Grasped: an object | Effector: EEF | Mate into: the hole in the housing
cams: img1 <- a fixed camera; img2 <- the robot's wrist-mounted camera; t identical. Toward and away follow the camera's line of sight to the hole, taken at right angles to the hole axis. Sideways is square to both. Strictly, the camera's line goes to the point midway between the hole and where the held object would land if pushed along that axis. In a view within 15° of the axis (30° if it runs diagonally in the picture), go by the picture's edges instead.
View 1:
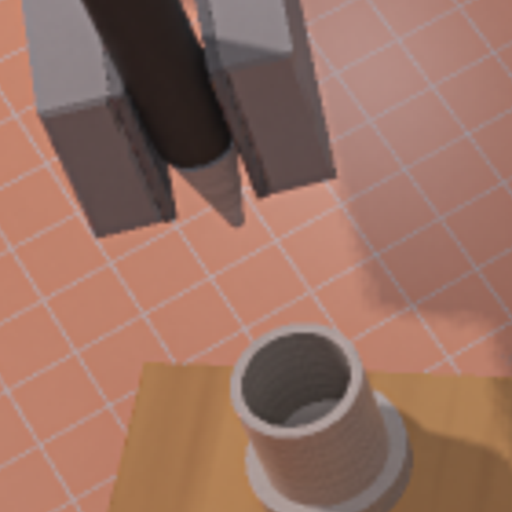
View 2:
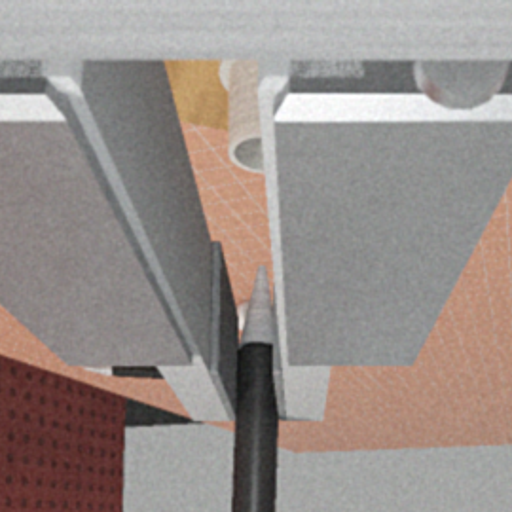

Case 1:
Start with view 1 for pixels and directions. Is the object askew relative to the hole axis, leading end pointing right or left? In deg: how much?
right, 1°
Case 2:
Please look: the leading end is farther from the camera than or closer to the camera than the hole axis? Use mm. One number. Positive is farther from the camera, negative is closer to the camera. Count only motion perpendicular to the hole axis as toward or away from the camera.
5.0
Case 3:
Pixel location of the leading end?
(237, 221)
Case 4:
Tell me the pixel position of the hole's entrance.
(296, 379)
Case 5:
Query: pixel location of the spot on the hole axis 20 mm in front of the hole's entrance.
(257, 290)
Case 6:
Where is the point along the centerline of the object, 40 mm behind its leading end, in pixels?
(133, 5)
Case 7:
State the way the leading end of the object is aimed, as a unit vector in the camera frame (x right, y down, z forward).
[0.03, 0.55, 0.83]
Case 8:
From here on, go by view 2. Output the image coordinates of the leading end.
(262, 266)
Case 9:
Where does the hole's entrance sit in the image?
(264, 154)
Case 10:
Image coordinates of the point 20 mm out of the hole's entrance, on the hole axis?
(263, 246)
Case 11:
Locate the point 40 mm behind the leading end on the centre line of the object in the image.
(255, 467)
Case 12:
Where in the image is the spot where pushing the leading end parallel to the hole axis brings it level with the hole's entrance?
(262, 140)
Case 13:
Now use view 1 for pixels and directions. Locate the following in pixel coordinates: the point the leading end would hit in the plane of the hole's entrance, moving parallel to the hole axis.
(288, 343)
